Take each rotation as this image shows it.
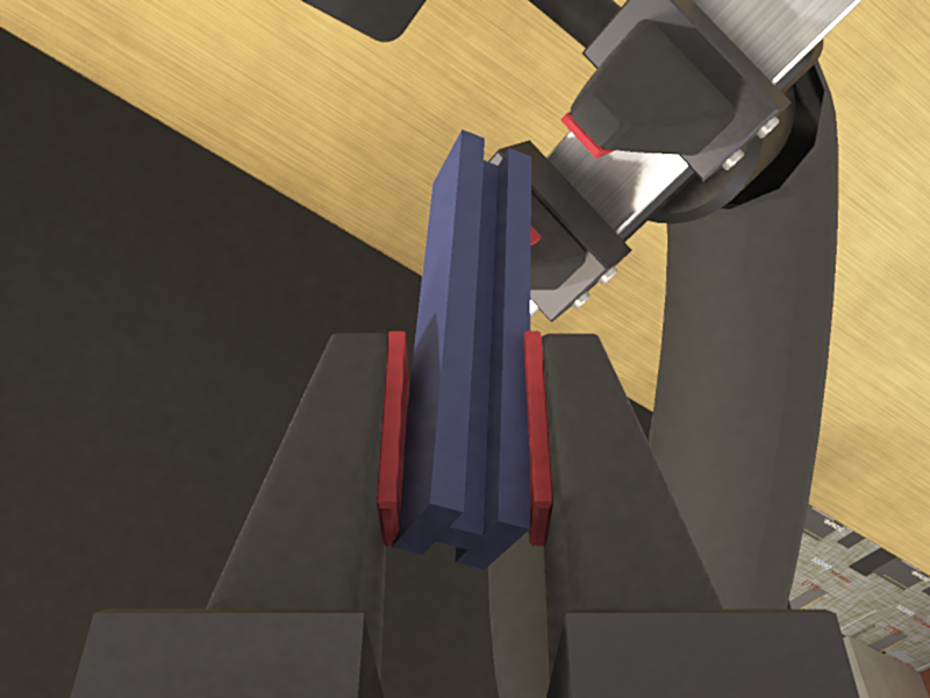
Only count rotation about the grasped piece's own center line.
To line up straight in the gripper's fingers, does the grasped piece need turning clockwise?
No
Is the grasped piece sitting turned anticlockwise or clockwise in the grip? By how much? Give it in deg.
Clockwise, 24°
